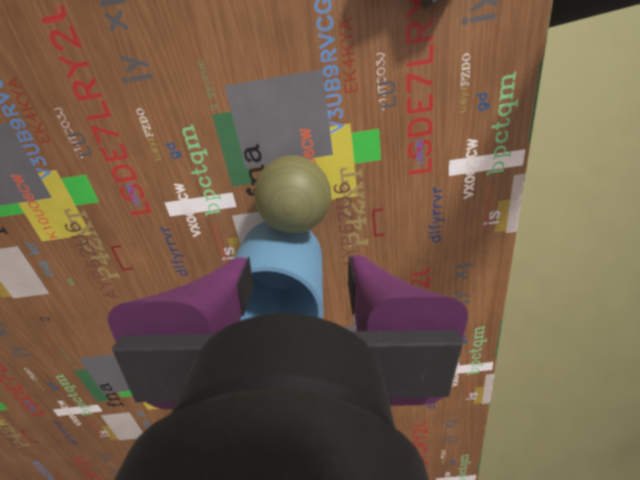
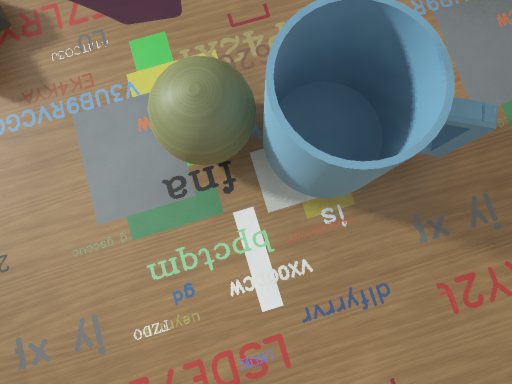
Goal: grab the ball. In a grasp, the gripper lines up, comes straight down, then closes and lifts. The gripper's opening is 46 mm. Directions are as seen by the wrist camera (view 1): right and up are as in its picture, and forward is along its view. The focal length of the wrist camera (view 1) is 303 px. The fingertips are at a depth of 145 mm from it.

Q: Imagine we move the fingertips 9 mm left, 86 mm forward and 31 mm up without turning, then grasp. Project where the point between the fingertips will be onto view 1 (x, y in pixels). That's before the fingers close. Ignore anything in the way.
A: [295, 218]

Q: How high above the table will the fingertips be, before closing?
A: 55 mm

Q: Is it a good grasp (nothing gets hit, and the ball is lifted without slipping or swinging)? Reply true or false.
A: false

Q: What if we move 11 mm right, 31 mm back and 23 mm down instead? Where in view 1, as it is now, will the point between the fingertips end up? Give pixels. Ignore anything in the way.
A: [322, 340]

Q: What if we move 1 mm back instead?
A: [299, 271]

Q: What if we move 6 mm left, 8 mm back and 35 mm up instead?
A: [285, 195]

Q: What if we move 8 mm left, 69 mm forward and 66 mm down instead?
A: [294, 353]
